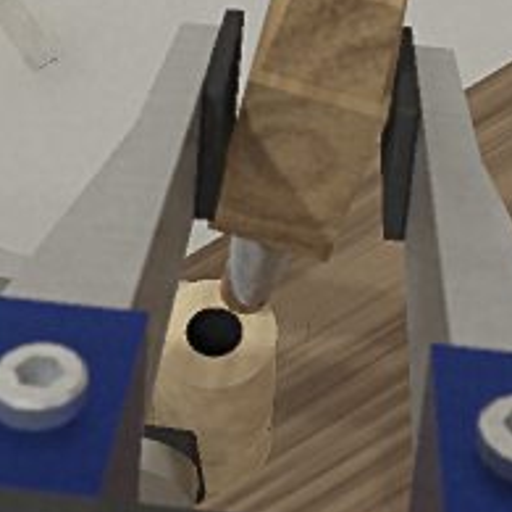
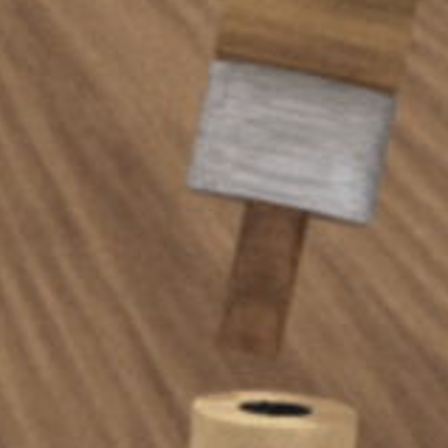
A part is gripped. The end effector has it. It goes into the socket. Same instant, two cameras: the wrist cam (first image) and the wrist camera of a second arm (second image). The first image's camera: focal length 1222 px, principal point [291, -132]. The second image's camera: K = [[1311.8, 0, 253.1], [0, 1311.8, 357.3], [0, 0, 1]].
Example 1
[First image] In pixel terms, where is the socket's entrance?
[214, 331]

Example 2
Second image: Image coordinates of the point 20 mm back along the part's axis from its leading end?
[289, 151]

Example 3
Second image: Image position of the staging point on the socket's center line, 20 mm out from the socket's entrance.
[289, 199]

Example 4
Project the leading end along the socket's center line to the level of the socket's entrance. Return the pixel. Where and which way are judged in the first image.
[243, 315]

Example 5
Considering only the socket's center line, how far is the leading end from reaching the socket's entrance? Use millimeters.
4.8 mm

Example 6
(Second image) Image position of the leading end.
[247, 352]

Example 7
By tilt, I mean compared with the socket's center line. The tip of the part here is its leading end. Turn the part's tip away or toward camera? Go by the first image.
toward

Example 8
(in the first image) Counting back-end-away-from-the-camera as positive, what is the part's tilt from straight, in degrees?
-10 degrees

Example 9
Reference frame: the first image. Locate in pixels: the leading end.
[244, 291]

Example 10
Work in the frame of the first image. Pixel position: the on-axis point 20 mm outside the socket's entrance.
[215, 225]

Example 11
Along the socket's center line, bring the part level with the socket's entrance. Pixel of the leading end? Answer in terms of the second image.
[244, 400]

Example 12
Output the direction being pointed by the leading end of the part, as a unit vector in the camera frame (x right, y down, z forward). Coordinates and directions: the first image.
[-0.19, 0.71, 0.68]

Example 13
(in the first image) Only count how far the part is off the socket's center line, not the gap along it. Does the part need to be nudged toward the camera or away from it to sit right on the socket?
Toward it

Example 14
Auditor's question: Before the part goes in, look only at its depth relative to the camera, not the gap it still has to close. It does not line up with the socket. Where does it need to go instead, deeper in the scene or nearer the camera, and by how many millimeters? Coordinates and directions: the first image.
Nearer the camera, 2.4 mm

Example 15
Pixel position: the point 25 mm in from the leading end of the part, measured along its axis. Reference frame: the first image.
[280, 184]

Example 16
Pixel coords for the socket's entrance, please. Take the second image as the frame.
[275, 408]

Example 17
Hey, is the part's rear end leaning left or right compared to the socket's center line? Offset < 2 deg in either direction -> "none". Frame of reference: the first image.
right
